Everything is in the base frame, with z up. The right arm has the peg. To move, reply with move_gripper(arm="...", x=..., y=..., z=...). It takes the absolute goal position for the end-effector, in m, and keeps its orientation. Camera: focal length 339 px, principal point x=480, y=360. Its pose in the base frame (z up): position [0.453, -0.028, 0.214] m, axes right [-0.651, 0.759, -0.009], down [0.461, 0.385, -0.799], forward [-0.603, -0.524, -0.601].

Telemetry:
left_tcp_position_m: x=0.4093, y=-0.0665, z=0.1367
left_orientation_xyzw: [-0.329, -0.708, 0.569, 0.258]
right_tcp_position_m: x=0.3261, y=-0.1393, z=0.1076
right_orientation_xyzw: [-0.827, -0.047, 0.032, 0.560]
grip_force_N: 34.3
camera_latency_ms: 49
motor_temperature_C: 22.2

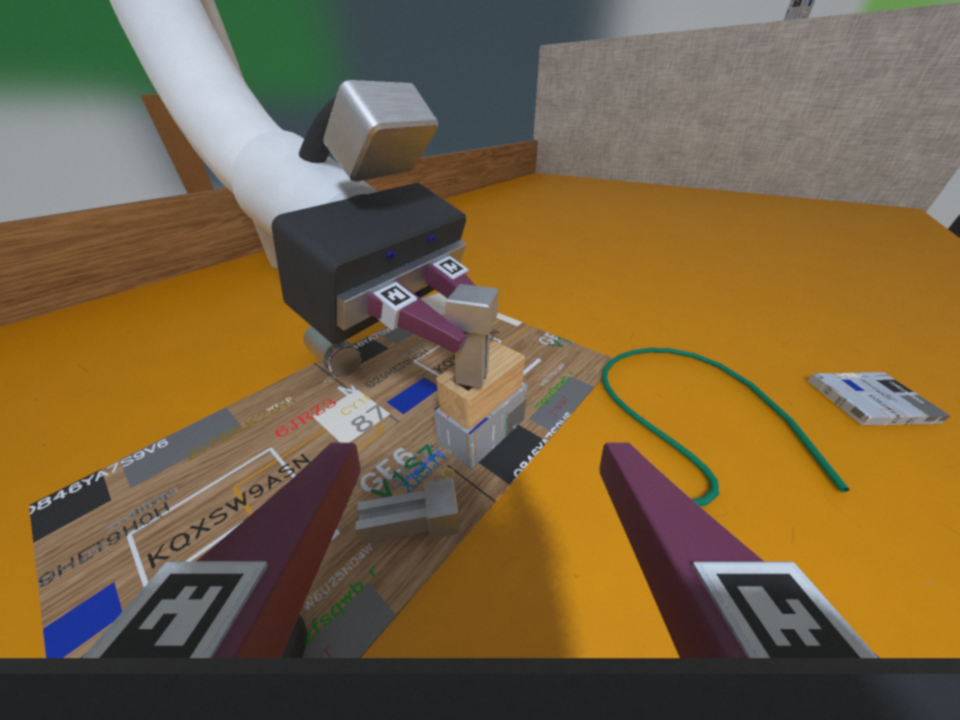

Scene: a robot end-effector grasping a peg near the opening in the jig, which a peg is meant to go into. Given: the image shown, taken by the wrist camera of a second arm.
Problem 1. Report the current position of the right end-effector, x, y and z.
x=0.3261, y=-0.1393, z=0.1076
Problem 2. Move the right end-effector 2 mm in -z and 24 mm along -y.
move_gripper(arm="right", x=0.3261, y=-0.1633, z=0.1056)
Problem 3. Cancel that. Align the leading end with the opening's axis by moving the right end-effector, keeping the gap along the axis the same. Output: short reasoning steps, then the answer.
Now at x=0.3261, y=-0.1393, z=0.1076
Move by x=-0.0017, y=-0.0057, z=0.0000
x: 0.3261 - 0.0017 = 0.3244
y: -0.1393 - 0.0057 = -0.1450
z: 0.1076 + 0.0000 = 0.1076
Final answer: move_gripper(arm="right", x=0.3244, y=-0.1450, z=0.1076)
